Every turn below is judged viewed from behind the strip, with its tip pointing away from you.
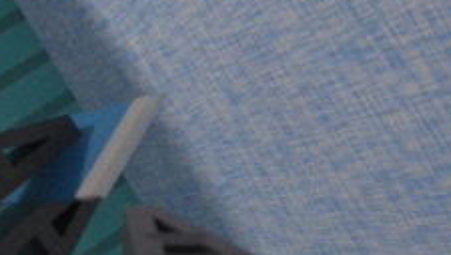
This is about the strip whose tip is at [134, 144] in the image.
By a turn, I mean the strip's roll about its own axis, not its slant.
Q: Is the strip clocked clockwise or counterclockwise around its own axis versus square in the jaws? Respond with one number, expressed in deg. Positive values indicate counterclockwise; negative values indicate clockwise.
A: -20
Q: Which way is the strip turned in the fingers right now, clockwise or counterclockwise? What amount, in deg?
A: clockwise, 20°
